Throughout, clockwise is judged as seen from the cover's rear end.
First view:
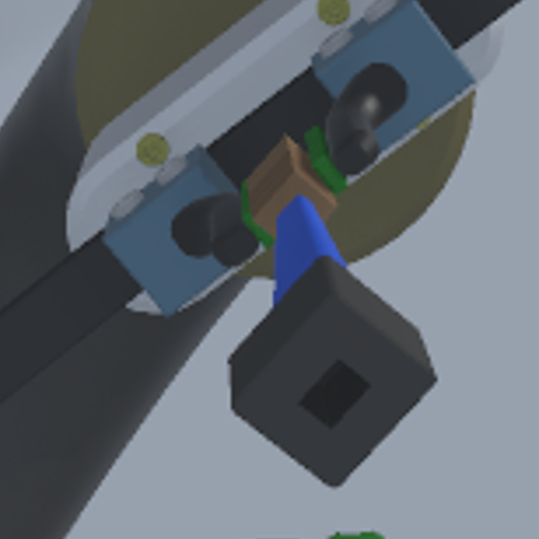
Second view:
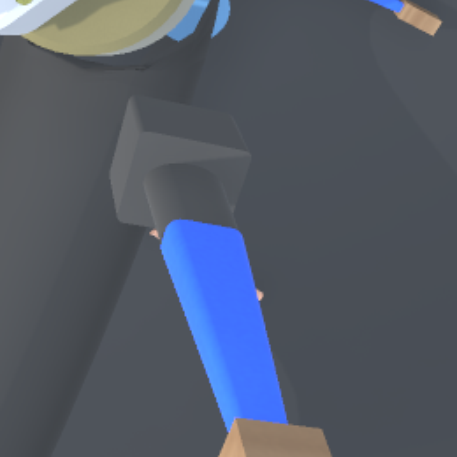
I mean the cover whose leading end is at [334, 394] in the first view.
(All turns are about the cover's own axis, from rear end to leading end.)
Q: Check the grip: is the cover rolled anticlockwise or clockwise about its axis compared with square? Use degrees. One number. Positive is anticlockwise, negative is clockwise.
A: -11.0
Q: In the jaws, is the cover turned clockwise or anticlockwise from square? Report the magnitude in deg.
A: clockwise, 11.0°
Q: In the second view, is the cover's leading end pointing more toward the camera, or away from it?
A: away
